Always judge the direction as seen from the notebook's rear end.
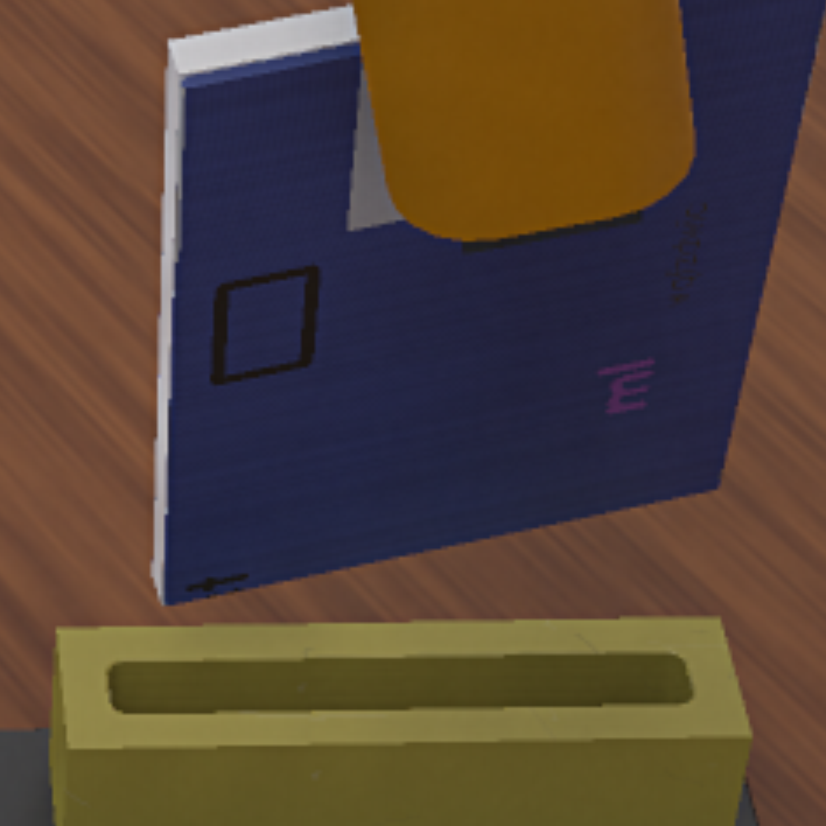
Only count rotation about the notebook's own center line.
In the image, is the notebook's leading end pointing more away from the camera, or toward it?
Away

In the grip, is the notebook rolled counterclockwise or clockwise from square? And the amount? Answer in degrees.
10° counterclockwise
